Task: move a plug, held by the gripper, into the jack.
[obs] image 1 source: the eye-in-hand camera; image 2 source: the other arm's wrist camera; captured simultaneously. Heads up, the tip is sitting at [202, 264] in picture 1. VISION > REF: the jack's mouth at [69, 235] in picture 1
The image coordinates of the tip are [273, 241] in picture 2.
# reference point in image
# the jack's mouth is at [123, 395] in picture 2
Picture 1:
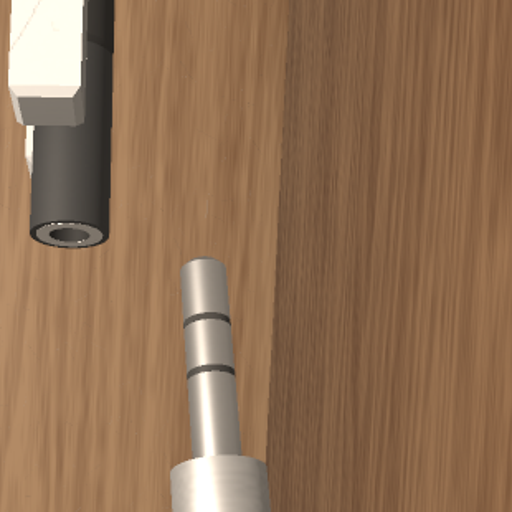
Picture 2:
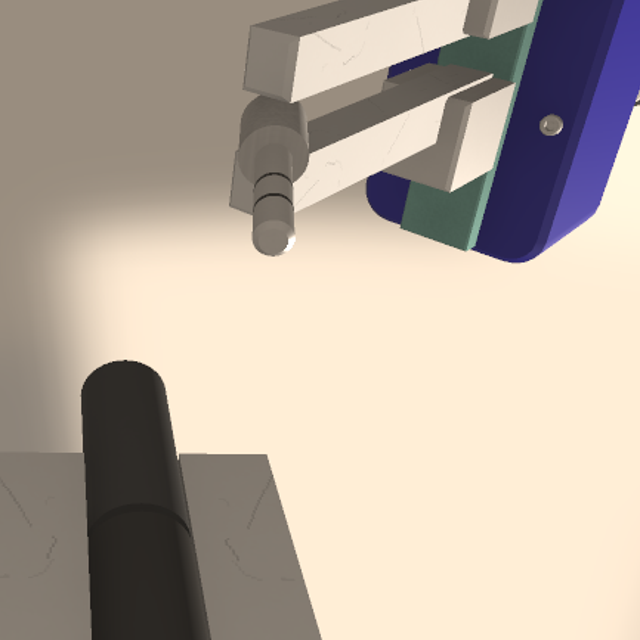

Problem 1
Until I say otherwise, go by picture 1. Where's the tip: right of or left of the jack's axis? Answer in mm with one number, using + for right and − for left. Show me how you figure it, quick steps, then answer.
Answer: Tip at [202, 264], jack at [69, 235]
Gap along the axis ≈ 12.2 mm
Pushed straight in, it lands at [202, 181]
Its miss has a component of 131.8 px right
Scale that way ≈ 6.6 px/mm
Offset = 131.8 / 6.6 = 20.0 mm
So: 20.0
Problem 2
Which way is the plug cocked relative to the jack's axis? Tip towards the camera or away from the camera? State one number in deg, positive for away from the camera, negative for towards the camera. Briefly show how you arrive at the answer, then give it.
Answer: If it were straight, the plug would be seen about 71° from end-on
It's seen about 61° from end-on
Its back end leans 71 - 61 = 10° towards the camera, so its tip points away from the camera
So: 10
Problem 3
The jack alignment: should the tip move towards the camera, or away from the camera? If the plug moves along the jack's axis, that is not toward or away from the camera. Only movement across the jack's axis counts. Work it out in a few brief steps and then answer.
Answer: Picture 1: tip at [202, 264], jack at [69, 235]
Picture 2: tip at [273, 241], jack at [123, 395]
Let g be the gap along the axis, d the offset away from picture 1's camera, and s the offset to the right in picture 1
s ≈ 20.0 mm
In picture 1 it looks 3.3 mm out along the axis: 0.94 g + 0.34 d - 0.02 s = 3.3
In picture 2 it looks 25.0 mm across the axis (right is positive): -0.99 d + 0.12 s = 25.0
Solving: g = 12.2 mm, d = -22.8 mm
So: Away
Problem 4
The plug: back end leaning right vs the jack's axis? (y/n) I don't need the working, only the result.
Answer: Yes
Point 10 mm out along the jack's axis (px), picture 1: [67, 294]
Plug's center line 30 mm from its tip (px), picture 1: [218, 470]
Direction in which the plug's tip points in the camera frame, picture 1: [-0.04, -0.93, 0.38]
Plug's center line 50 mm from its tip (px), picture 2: [273, 114]
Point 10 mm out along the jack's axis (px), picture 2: [119, 358]
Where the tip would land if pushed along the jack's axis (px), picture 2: [290, 280]
